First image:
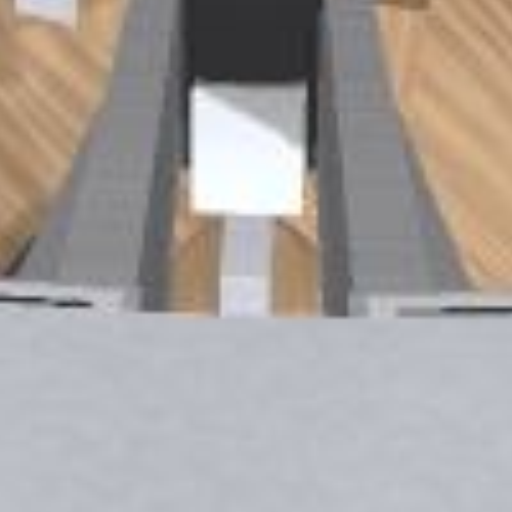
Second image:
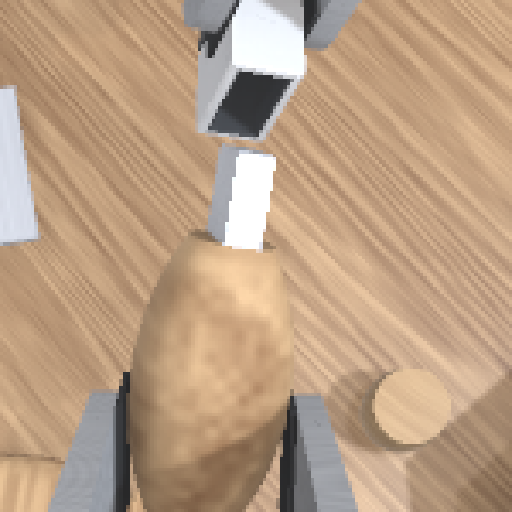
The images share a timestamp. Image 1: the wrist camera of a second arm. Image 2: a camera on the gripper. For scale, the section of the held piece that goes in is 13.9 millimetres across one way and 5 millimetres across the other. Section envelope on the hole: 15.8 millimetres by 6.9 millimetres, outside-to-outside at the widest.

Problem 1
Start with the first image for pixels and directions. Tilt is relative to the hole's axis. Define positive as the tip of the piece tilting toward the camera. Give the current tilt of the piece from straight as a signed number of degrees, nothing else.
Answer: 34

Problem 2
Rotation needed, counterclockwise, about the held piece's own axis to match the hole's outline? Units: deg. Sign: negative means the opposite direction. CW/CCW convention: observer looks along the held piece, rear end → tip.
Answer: -2

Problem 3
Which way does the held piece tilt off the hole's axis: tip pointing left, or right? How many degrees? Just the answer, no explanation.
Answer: 0 degrees

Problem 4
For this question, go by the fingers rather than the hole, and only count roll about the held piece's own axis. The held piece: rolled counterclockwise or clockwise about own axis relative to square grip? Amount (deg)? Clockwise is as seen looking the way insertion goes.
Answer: clockwise, 10 degrees
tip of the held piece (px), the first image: (248, 221)
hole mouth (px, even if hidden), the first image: (247, 171)
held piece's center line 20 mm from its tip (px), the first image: (246, 300)
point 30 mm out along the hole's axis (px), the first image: (241, 409)
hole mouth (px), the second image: (248, 105)
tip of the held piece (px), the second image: (247, 149)
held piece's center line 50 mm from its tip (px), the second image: (190, 488)
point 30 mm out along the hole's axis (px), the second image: (247, 305)
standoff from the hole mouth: 0.65 cm
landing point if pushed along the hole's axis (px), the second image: (247, 110)
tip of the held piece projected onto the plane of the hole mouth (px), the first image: (250, 166)
